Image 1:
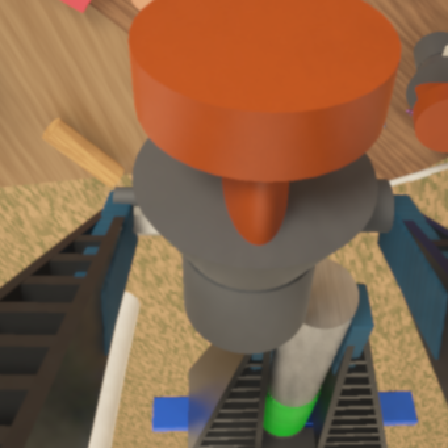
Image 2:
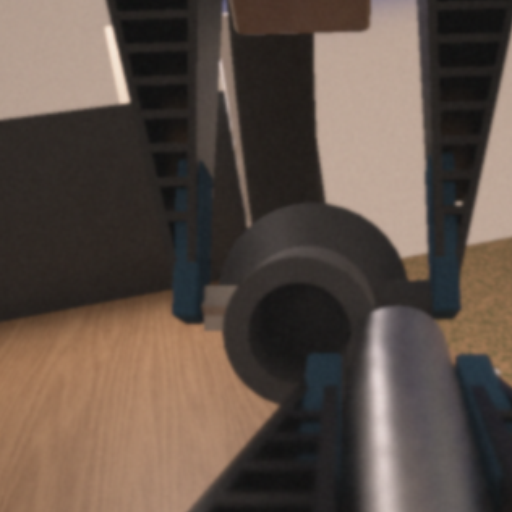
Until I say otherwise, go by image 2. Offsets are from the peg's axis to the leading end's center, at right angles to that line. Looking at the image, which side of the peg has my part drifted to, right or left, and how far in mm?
Left, 20.8 mm
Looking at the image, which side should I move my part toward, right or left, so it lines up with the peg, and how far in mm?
Right, 20.8 mm
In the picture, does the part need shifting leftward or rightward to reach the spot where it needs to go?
It needs shifting rightward.
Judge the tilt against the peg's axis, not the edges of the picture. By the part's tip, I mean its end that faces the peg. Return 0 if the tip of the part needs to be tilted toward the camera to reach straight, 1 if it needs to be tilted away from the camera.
1
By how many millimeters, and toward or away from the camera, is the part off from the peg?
1.9 mm toward the camera.
